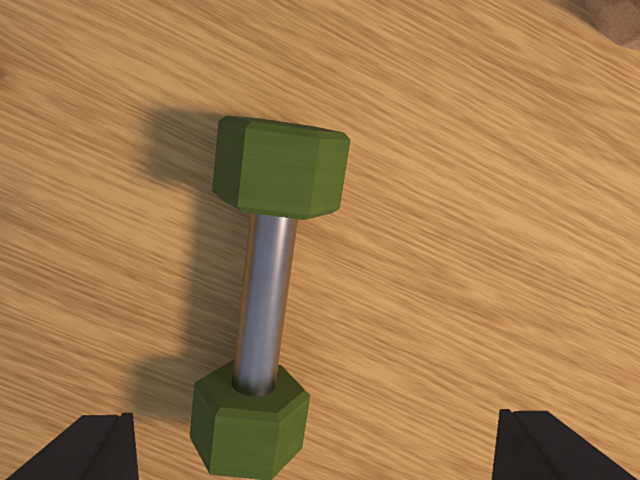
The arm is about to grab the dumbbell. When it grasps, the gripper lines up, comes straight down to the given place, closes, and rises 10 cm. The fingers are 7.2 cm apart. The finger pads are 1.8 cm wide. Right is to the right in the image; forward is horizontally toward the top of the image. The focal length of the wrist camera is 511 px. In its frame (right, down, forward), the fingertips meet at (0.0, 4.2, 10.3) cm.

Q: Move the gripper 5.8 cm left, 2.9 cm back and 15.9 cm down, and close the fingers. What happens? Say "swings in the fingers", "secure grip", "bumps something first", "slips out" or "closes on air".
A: bumps something first

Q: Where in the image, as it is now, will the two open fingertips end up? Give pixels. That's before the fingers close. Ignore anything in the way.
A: (124, 299) and (265, 299)

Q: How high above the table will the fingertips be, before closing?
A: 3.1 cm
